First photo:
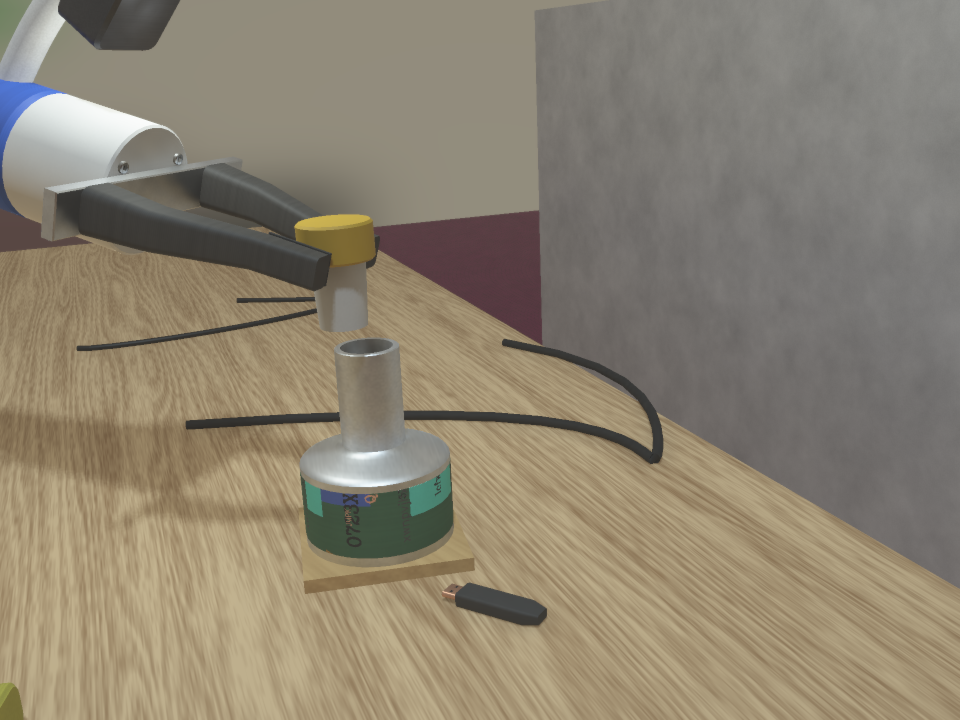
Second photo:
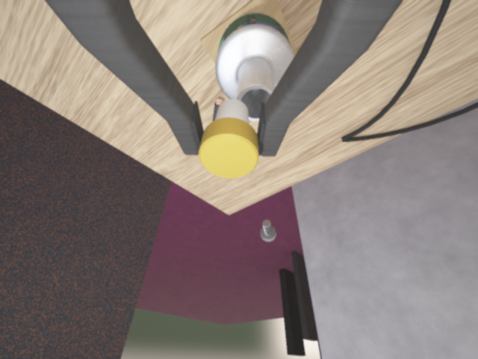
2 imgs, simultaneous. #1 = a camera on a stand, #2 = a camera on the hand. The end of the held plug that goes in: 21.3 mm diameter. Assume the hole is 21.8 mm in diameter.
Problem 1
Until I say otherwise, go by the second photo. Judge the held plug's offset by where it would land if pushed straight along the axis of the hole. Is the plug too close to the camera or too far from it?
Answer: Too close

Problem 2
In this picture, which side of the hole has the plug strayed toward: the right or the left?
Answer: It has strayed toward the left.
